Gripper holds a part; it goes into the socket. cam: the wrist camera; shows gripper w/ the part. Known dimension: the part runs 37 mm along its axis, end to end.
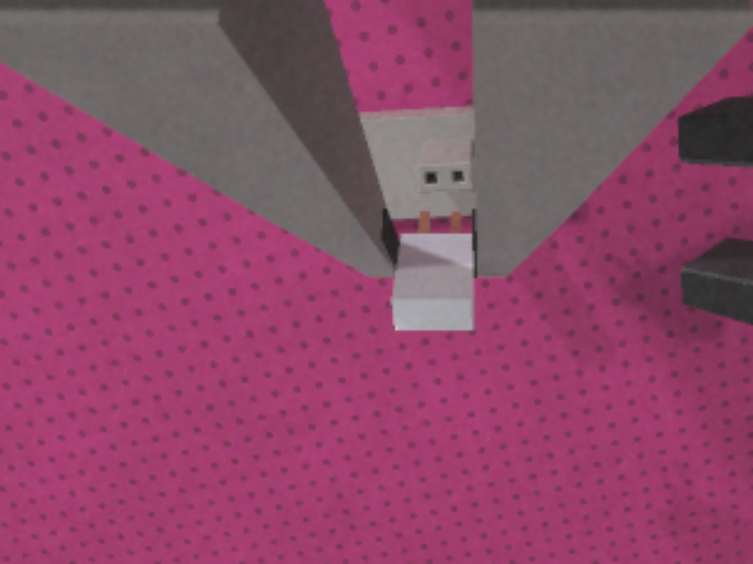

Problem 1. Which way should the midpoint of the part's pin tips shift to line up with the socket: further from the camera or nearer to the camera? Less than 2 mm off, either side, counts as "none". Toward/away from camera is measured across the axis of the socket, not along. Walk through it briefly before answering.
Leading end at (440, 214), socket at (444, 177)
Gap along the axis ≈ 27.1 mm
Pushed straight in, it lands at (444, 186)
Its miss has a component of 8.6 px further from the camera
Scale that way ≈ 3.32 px/mm
Offset = 8.6 / 3.32 = 2.6 mm
=> Nearer
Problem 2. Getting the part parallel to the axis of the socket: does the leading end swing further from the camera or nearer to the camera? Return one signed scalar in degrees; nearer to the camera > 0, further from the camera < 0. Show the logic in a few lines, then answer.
Leading end at (440, 214)
30 mm back along its center line: (434, 292)
If it were straight, that would be at (434, 257)
The difference has a component of 37.4 px further from the camera
At about 4.21 px/mm, that's 37.4 / 4.21 = 8.9 mm
Its tail end leans asin(8.9 / 30) = 17° that way, so its leading end points nearer to the camera
=> -17
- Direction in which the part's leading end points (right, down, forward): [0.00, -0.66, 0.75]
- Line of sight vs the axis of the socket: 15°
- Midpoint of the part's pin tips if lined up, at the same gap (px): (440, 204)
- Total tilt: 17°
